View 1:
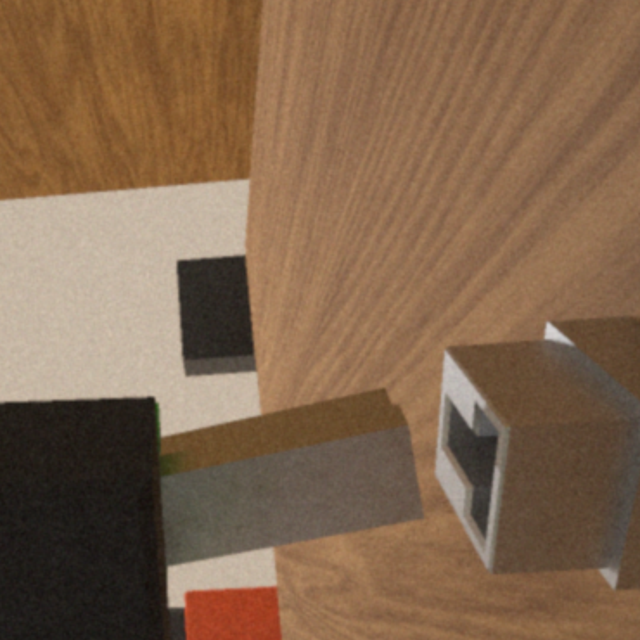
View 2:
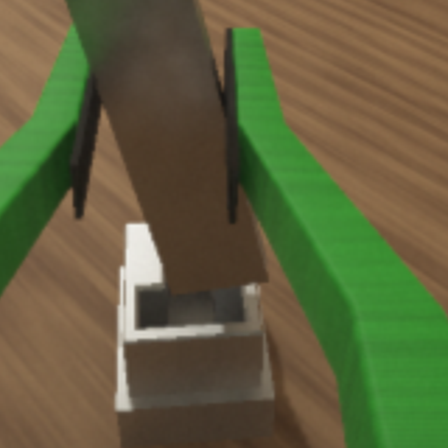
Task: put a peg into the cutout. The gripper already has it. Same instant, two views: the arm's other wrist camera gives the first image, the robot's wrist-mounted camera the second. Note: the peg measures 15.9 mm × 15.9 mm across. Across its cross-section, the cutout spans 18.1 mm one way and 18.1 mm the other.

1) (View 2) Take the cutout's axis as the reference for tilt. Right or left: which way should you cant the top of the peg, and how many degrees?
Right, 11.4 degrees

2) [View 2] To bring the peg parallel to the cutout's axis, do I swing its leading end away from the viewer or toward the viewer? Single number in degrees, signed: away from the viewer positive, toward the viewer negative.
1.6

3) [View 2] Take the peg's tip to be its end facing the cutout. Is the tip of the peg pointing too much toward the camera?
Yes

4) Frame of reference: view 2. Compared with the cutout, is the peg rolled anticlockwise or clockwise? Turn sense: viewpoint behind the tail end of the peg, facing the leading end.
clockwise

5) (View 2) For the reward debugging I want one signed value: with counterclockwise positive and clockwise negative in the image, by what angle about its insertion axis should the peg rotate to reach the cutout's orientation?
4.1°

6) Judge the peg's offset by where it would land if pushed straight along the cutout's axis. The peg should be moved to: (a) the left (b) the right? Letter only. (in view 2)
a

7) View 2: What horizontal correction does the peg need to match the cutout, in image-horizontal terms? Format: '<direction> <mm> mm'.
left 5 mm

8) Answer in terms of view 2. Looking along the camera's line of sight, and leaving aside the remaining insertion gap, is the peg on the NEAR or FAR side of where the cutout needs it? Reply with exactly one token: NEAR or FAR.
NEAR

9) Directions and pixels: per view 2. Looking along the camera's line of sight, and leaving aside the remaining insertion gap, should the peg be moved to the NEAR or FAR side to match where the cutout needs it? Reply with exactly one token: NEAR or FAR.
FAR
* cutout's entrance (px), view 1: (465, 454)
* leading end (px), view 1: (401, 436)
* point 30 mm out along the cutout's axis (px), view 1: (256, 467)
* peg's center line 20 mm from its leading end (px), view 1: (260, 466)
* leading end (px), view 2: (219, 246)
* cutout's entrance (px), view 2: (189, 273)
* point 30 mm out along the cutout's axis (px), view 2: (184, 152)
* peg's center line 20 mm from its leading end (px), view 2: (193, 161)
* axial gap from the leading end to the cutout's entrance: 10 mm
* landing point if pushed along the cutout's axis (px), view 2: (219, 283)
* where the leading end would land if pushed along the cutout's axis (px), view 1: (474, 432)

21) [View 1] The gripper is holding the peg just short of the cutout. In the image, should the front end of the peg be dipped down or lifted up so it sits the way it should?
down

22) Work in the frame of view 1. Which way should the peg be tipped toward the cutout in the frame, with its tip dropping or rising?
dropping
